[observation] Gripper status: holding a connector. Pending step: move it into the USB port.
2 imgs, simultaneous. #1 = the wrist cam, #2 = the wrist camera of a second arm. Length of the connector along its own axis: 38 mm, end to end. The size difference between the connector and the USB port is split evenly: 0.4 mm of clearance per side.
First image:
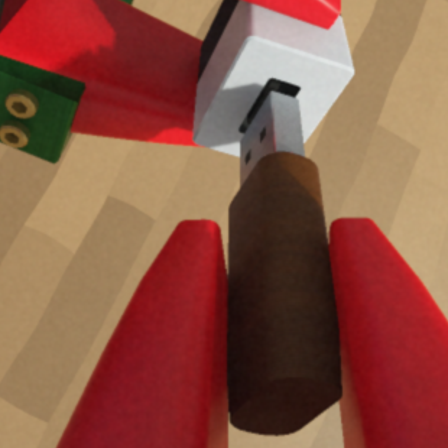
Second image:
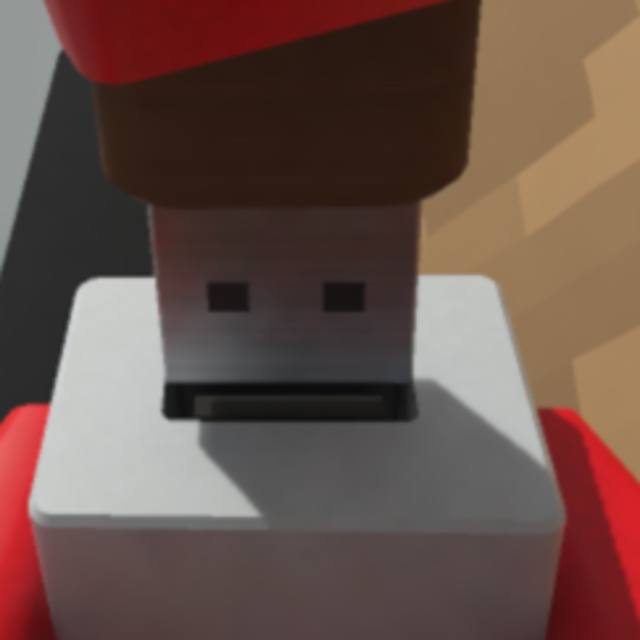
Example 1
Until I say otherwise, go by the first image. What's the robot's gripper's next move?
It's lined up and straight, so slide it straight in.
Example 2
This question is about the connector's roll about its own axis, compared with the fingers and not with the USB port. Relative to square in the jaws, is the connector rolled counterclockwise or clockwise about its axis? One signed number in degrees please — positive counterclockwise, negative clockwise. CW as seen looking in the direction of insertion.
-26
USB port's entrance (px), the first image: [268, 110]
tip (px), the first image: [268, 120]
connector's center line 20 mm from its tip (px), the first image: [274, 242]
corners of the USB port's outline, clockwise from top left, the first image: [269, 76], [302, 86], [267, 140], [236, 131]
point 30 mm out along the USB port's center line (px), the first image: [278, 306]
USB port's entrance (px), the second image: [287, 381]
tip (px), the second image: [287, 351]
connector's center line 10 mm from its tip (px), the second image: [283, 192]
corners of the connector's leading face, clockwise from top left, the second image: [171, 320], [402, 320], [413, 386], [165, 385]
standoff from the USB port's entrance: 2.2 mm
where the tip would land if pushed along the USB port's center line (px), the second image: [287, 383]
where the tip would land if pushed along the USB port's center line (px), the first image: [267, 109]
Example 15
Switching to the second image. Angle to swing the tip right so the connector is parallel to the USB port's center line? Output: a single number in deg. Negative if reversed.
0
